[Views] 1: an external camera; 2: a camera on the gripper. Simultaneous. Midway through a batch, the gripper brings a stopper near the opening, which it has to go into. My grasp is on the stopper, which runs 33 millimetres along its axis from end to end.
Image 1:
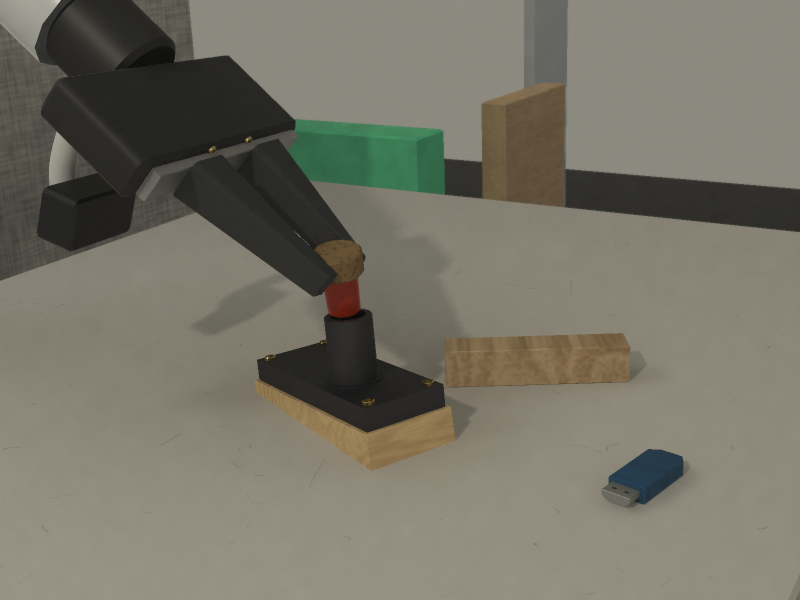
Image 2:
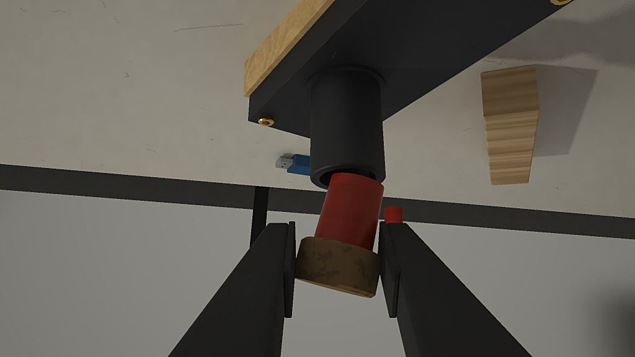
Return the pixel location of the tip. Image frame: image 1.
(344, 308)
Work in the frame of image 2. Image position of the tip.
(357, 182)
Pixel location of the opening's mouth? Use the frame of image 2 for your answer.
(347, 179)
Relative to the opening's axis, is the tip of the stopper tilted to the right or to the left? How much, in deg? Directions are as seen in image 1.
right, 2 degrees
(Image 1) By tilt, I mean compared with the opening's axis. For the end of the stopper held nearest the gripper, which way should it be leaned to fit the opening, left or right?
right
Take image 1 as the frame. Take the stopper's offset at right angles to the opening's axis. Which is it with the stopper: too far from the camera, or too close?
Too far from the camera, 4.0 mm.
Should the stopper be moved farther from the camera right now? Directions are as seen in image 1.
No
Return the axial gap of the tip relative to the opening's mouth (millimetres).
2.4 mm
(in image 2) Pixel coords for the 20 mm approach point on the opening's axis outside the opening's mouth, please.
(349, 240)
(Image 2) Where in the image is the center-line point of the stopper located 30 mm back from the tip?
(335, 277)
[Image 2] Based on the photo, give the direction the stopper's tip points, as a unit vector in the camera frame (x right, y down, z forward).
[0.25, -0.93, 0.26]
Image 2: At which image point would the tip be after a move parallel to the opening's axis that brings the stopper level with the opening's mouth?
(357, 175)
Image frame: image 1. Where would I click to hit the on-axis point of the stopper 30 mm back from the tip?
(337, 256)
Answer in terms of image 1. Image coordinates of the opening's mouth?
(348, 315)
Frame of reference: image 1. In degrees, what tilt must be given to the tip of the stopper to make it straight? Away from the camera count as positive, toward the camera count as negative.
-15°
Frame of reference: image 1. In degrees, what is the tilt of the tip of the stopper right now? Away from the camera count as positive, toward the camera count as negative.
+15°
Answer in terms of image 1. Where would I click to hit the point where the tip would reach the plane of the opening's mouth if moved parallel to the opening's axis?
(344, 313)
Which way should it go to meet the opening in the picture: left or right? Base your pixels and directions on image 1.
Right
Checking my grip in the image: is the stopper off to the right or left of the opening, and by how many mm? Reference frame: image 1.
Left, 1.5 mm
